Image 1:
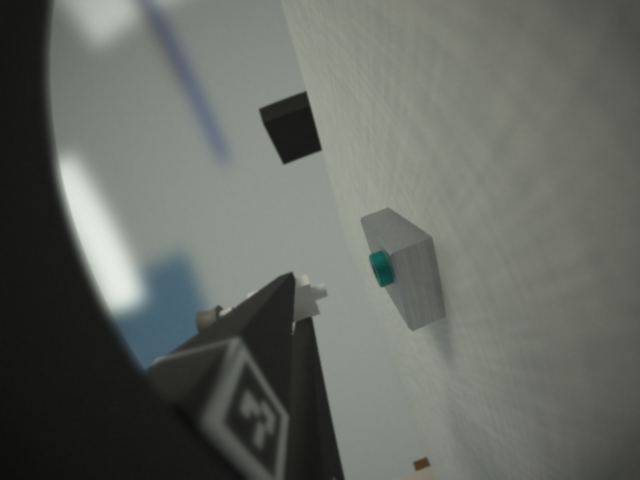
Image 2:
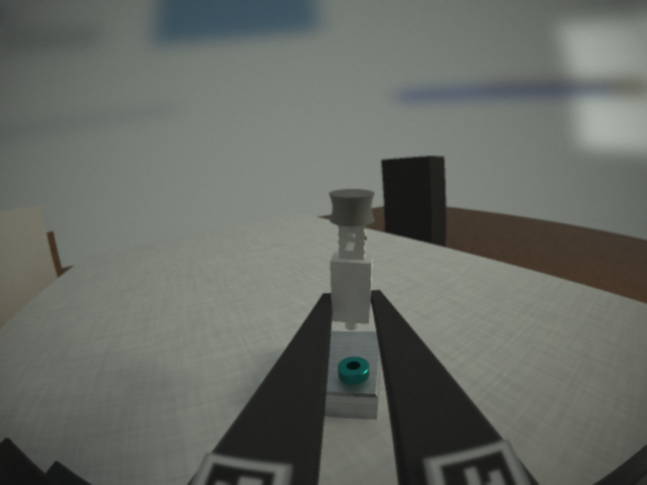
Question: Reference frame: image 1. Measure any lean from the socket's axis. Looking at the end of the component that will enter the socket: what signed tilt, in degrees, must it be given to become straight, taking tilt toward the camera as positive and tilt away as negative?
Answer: 7°

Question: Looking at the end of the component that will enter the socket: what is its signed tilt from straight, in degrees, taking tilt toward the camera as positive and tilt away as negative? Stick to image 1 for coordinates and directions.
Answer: -7°

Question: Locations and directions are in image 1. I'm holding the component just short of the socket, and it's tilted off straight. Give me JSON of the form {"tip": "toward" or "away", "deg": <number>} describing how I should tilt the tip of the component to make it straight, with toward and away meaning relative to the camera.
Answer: {"tip": "toward", "deg": 7}
